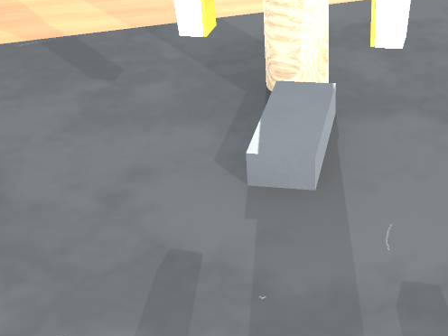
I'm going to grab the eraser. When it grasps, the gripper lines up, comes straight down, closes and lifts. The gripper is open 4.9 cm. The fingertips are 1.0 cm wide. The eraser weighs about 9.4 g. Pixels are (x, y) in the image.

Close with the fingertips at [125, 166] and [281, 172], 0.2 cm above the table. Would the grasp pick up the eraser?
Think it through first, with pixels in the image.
Way in: a finger hits the eraser at [285, 142].
Answer: No
